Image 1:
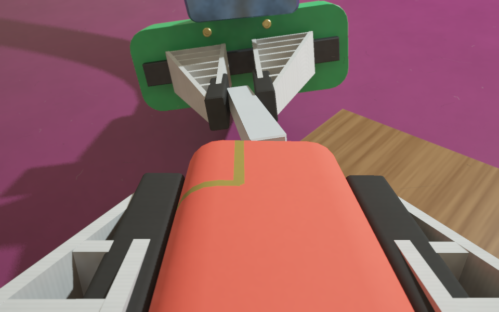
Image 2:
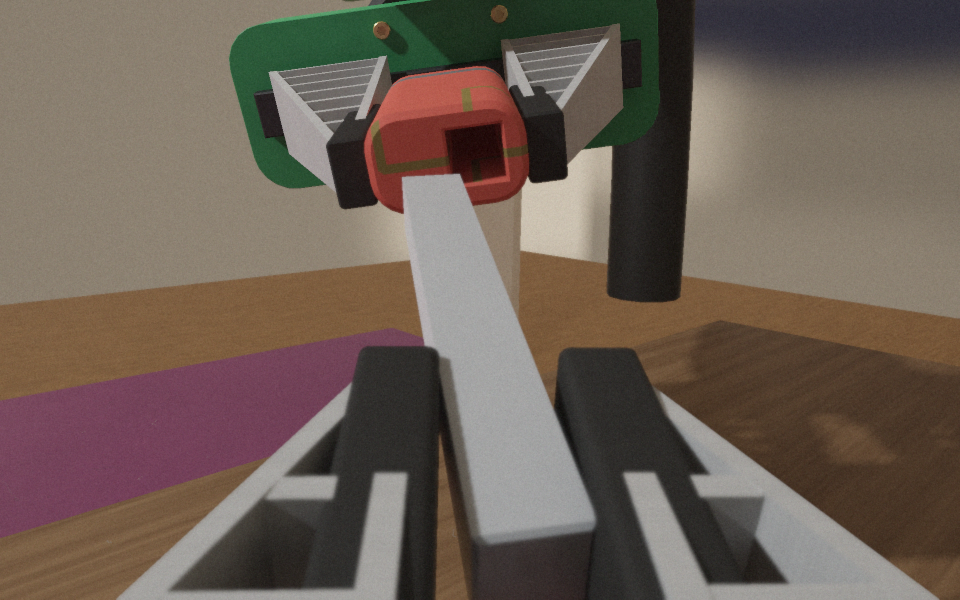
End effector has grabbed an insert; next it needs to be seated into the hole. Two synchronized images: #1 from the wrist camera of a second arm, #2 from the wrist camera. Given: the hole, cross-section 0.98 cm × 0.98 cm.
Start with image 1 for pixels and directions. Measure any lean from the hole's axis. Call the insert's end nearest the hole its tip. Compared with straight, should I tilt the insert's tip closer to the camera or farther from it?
Farther from the camera.
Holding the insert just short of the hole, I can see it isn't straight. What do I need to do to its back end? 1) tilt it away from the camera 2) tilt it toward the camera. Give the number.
2
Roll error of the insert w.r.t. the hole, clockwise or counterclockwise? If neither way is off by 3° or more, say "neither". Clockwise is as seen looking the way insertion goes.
clockwise
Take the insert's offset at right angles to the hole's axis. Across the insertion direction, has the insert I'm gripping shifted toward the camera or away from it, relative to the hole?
It has shifted away from the camera.
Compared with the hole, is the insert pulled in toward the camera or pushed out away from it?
Pushed out
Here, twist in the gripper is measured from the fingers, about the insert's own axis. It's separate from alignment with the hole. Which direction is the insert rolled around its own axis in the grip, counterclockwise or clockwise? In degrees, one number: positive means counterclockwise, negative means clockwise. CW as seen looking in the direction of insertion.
2
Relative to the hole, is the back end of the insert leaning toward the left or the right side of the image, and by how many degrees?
Toward the left side, 7 degrees
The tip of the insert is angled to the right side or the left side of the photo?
It is angled to the right side.
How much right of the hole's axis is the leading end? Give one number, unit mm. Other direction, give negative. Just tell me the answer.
8
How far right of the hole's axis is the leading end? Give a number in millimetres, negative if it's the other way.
8
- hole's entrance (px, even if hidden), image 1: x=237, y=179
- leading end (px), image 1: x=270, y=154
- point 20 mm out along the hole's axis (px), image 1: x=237, y=138
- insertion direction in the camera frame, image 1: [0.03, 0.45, -0.89]
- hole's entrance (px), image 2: x=476, y=155
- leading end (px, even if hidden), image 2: x=431, y=201
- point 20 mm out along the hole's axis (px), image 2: x=480, y=187
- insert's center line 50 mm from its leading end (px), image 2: x=485, y=399
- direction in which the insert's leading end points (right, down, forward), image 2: [-0.17, -0.50, 0.85]
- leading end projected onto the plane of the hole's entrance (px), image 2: x=433, y=174
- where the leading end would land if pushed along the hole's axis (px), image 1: x=275, y=189
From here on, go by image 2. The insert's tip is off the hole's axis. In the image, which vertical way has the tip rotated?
Up
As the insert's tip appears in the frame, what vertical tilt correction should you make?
Tip tilted down
